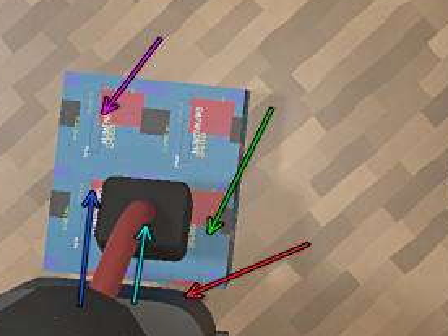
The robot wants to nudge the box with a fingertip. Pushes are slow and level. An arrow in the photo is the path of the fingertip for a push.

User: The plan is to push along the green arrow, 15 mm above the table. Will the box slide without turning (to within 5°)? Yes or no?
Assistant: No

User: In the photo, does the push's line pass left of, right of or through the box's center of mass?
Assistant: Right of it

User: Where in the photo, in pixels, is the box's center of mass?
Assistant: (149, 178)

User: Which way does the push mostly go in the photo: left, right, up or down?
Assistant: down

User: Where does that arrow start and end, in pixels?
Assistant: From (271, 109) to (209, 232)
